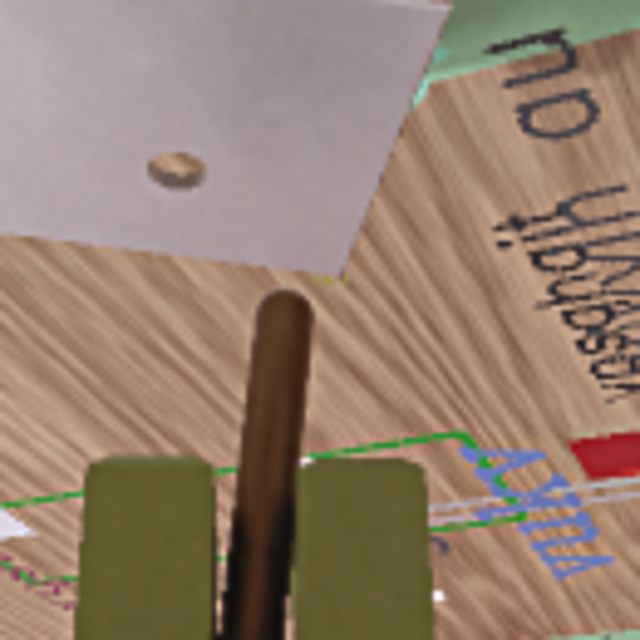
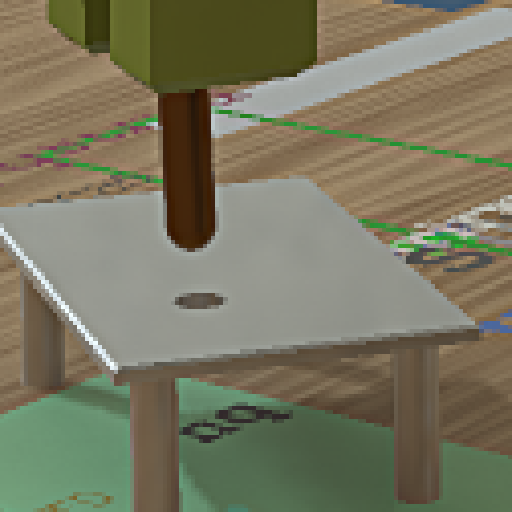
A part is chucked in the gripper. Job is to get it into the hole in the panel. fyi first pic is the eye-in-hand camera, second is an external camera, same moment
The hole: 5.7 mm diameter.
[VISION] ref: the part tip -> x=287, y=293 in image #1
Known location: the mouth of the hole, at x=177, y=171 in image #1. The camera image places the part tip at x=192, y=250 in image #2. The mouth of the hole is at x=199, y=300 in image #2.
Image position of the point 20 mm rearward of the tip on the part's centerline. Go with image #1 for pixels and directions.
x=266, y=493

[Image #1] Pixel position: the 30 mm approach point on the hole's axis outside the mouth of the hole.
x=151, y=469

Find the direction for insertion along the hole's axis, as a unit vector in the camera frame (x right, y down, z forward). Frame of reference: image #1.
[0.05, -0.87, 0.50]

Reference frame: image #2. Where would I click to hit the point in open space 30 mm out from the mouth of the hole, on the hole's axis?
x=194, y=29

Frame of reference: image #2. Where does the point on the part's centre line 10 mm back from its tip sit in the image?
x=187, y=156

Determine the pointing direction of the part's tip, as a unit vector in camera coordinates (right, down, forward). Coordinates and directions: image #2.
[0.04, 0.99, 0.13]

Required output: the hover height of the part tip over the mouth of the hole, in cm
0.92

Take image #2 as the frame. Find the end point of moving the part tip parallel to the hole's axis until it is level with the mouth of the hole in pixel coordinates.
x=194, y=335

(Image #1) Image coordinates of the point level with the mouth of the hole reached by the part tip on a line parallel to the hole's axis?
x=290, y=210

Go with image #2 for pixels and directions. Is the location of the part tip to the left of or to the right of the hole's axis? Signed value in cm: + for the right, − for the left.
-0.07

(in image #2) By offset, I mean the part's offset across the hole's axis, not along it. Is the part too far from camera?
No

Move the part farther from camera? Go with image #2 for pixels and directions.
Yes

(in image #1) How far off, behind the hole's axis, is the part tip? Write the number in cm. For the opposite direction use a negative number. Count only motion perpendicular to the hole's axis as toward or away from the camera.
0.50

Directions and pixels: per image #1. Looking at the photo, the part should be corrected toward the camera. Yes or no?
Yes
